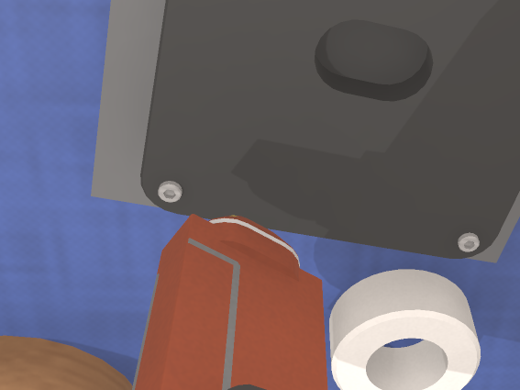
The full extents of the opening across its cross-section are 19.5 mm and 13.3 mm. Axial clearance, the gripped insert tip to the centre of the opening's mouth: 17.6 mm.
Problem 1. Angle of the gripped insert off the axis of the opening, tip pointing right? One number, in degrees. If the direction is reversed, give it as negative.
0
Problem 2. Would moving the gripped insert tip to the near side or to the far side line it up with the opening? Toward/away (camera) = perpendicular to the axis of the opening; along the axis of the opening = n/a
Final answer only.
near side
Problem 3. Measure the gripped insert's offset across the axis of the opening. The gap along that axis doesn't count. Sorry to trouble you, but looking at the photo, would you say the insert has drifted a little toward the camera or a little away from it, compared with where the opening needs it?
away
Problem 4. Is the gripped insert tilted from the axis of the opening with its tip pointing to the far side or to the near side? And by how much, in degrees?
far side, 1 degree
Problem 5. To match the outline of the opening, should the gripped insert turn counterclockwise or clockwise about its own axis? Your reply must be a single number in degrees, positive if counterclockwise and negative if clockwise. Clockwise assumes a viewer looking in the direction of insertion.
22
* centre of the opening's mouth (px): [374, 62]
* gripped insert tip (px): [245, 241]
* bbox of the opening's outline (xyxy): [314, 20, 432, 100]
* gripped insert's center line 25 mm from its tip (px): [236, 366]
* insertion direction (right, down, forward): [-0.08, -0.56, 0.82]
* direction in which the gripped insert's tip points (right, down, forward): [-0.08, -0.55, 0.83]
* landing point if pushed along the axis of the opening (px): [250, 176]
